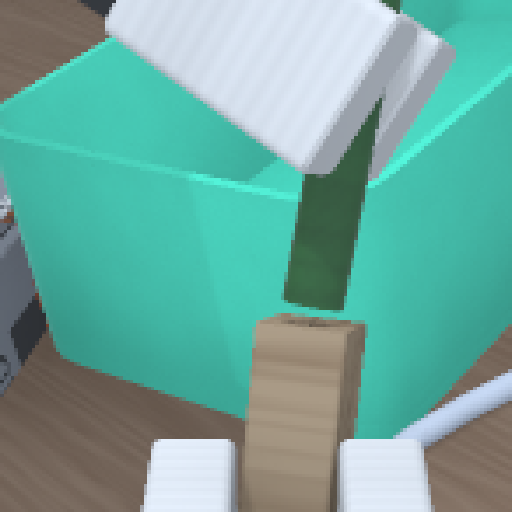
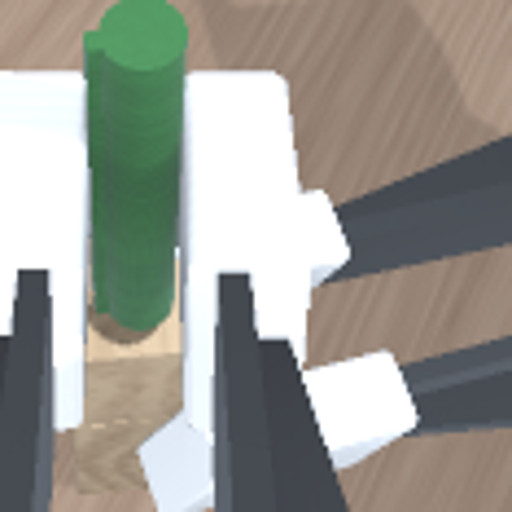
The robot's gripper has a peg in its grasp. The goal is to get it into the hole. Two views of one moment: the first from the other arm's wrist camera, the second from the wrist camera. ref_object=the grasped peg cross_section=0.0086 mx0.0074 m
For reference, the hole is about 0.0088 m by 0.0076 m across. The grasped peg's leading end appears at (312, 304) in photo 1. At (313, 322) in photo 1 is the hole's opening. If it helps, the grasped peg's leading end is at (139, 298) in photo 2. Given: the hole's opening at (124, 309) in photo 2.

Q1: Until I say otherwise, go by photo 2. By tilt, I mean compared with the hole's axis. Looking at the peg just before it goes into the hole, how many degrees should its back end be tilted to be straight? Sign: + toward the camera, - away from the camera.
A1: +5°
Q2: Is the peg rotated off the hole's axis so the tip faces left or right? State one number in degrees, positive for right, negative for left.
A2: 1
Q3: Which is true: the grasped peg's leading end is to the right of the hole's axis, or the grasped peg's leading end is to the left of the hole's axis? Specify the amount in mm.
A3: 1.6 mm right
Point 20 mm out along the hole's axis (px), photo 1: (330, 151)
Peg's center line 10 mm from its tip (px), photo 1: (328, 219)
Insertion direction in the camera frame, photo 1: [-0.09, 0.97, 0.22]
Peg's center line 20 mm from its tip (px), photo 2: (140, 207)
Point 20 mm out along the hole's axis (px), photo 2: (126, 234)
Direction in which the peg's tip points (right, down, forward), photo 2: [0.00, 0.52, 0.85]
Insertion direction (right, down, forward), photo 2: [-0.01, 0.45, 0.89]
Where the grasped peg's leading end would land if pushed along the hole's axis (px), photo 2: (139, 306)
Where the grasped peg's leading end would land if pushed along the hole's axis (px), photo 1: (310, 324)
